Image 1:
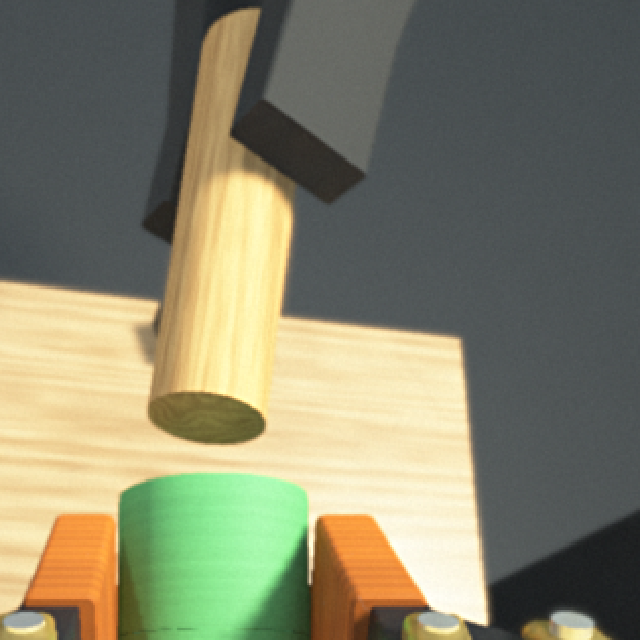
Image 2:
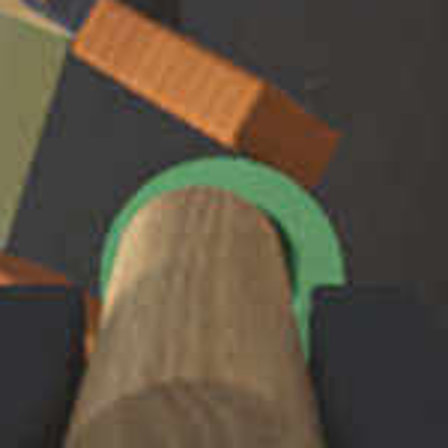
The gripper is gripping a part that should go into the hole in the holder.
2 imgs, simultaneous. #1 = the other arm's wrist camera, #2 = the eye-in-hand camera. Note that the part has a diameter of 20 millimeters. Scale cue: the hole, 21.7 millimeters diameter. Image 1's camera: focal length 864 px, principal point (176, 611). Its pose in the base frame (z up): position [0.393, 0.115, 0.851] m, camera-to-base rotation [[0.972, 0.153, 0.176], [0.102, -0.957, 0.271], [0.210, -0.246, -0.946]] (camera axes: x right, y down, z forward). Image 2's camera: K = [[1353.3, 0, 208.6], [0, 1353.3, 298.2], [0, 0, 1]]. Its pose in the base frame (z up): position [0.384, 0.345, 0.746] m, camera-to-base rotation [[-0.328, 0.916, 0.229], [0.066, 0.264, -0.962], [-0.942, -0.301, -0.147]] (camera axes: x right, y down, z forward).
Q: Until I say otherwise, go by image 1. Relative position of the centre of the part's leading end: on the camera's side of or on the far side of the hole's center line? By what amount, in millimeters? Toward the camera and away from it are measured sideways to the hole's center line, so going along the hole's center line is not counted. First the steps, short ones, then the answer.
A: Tip at (206, 420), hole at (212, 499)
Gap along the axis ≈ 12.6 mm
Pushed straight in, it lands at (206, 493)
Its miss has a component of 6.0 px towards the camera
Scale that way ≈ 1.59 px/mm
Offset = 6.0 / 1.59 = 3.8 mm
Answer: 3.8 mm to the camera's side
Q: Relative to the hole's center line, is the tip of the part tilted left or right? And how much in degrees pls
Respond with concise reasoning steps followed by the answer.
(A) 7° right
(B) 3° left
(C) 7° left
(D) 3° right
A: Tip at (206, 420)
50 mm back along its center line: (241, 162)
If it were straight, that would be at (205, 143)
The difference has a component of 37.0 px right
At about 5.68 px/mm, that's 37.0 / 5.68 = 6.5 mm
Its tail end leans asin(6.5 / 50) = 7° that way, so its tip points left
Answer: C
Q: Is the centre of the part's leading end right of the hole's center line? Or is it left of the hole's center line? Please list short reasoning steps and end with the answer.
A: Tip at (206, 420), hole at (212, 499)
Gap along the axis ≈ 12.6 mm
Pushed straight in, it lands at (206, 493)
Its miss has a component of 5.8 px left
Scale that way ≈ 6.01 px/mm
Offset = 5.8 / 6.01 = 1.0 mm
Answer: left
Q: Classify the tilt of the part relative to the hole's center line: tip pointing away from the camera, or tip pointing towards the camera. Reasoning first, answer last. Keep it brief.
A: Tip at (206, 420)
50 mm back along its center line: (241, 162)
If it were straight, that would be at (205, 143)
The difference has a component of 16.8 px away from the camera
At about 3.73 px/mm, that's 16.8 / 3.73 = 4.5 mm
Its tail end leans asin(4.5 / 50) = 5° that way, so its tip points towards the camera
Answer: towards
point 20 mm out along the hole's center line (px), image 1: (212, 386)
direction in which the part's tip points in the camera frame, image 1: [-0.13, 0.97, -0.21]
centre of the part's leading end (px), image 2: (200, 266)
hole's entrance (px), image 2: (221, 280)
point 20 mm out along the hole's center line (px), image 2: (222, 296)
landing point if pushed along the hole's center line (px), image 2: (201, 258)
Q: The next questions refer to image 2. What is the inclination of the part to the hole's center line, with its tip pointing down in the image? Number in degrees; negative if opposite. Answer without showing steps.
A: -9
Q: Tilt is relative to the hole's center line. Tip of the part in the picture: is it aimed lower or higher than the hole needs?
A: higher
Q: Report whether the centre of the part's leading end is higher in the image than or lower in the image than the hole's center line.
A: higher
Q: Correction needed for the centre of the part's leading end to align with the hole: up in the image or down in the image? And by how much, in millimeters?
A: 2.9 mm down
